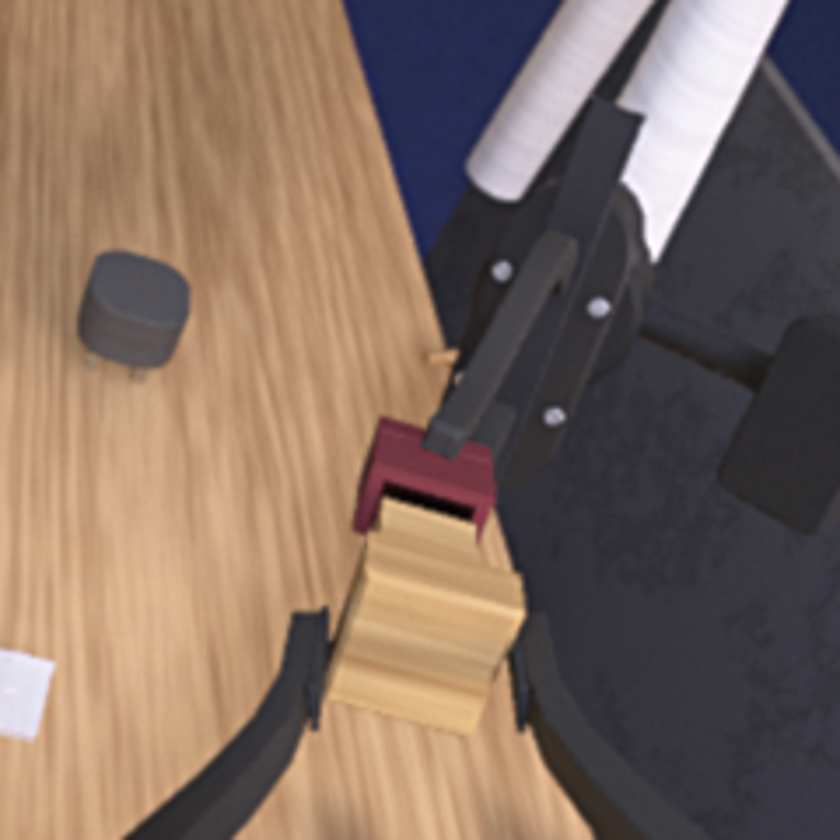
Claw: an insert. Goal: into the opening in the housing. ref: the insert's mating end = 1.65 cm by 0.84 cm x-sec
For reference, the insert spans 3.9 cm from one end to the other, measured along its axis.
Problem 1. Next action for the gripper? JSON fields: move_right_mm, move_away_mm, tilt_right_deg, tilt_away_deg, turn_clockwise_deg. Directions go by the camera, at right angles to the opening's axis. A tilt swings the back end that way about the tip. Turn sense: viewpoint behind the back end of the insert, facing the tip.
{"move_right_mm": 0.1, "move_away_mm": 0.2, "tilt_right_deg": 0, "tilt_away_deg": 0, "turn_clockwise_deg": 0}
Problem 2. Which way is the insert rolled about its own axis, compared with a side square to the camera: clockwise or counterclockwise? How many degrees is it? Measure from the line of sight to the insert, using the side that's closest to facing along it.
Clockwise, 16.9°
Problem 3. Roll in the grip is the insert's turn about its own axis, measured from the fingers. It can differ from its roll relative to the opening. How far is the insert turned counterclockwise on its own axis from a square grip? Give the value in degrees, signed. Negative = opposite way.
-17.8
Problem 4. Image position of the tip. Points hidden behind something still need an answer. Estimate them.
(422, 531)
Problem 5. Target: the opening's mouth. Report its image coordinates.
(422, 515)
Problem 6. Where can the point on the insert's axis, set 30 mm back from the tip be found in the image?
(419, 624)
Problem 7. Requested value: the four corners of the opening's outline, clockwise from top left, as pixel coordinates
(384, 479), (477, 507), (460, 550), (369, 523)
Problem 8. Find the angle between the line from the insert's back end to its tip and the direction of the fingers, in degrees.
2.5°
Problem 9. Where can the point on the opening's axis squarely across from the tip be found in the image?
(422, 532)
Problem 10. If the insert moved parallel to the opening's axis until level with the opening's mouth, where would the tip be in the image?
(422, 514)
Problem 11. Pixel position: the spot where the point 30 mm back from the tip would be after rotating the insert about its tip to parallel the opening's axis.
(419, 624)
